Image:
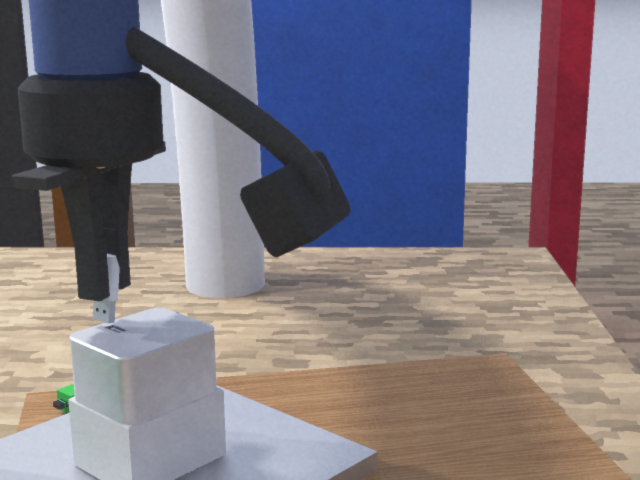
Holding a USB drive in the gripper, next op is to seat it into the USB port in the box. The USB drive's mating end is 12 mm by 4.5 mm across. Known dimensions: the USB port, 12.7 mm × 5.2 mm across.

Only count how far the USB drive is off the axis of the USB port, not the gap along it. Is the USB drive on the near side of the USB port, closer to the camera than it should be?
No
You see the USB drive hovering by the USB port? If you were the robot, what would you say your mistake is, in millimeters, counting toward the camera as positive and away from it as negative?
-2.8 mm
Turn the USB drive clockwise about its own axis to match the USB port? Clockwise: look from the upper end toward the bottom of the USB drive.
yes
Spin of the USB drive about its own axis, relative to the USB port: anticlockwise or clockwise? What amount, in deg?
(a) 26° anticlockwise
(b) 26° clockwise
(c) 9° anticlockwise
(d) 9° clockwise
c
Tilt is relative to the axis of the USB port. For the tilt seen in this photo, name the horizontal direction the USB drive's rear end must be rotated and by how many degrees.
Left, 7°
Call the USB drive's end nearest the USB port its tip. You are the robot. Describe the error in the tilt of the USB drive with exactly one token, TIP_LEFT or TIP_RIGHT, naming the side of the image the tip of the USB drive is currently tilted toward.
TIP_LEFT
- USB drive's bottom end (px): (103, 320)
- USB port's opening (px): (115, 329)
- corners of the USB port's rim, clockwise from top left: (104, 327), (112, 324), (127, 330), (118, 333)
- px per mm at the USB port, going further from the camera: 0.7
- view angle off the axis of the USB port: 70°
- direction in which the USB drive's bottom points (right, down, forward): [-0.09, 0.98, 0.18]
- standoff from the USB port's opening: 4.1 mm
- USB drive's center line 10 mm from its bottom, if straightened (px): (102, 302)
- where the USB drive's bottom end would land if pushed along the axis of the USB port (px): (104, 328)
